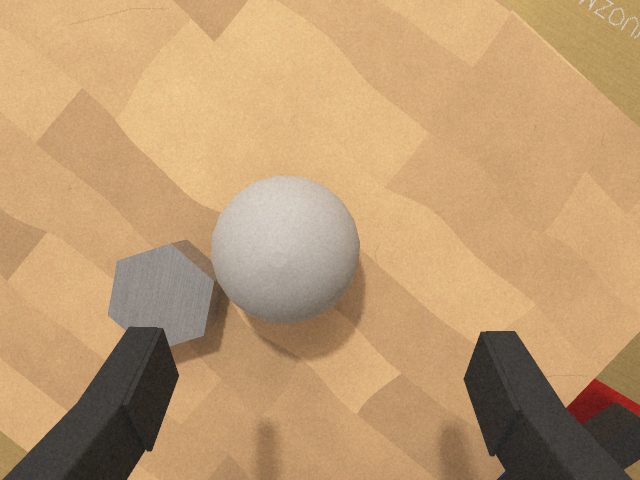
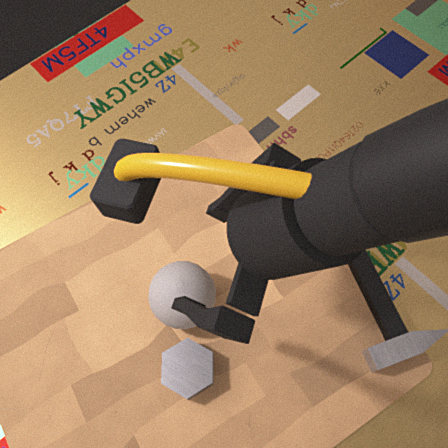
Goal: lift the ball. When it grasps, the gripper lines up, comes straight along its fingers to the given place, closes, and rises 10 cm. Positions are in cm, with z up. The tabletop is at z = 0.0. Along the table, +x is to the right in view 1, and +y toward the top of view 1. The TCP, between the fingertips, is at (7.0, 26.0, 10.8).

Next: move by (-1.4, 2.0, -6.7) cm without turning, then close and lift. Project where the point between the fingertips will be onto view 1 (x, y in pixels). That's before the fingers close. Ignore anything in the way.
(290, 248)

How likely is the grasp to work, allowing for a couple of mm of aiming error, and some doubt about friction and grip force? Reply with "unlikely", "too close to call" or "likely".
likely

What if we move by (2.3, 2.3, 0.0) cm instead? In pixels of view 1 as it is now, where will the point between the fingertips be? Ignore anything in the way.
(412, 267)

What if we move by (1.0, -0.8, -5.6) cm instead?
(345, 319)
